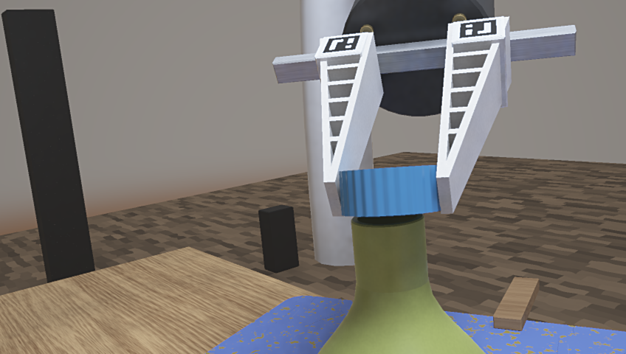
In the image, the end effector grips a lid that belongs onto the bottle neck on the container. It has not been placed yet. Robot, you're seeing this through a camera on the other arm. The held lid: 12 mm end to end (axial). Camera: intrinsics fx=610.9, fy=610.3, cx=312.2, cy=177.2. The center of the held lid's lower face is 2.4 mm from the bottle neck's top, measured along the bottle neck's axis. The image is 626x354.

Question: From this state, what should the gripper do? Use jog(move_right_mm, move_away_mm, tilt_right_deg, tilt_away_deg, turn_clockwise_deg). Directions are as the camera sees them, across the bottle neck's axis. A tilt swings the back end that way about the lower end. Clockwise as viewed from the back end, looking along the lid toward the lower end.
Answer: jog(-1.2, 5.4, -1, -10, 0)
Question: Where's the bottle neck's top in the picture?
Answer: (387, 216)
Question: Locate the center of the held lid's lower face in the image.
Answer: (391, 212)
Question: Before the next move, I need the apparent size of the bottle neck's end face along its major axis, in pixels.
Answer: 70
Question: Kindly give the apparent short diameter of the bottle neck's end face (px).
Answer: 16
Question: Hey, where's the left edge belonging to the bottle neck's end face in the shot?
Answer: (352, 219)
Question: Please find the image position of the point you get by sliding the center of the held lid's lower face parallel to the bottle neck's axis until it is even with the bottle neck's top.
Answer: (391, 220)
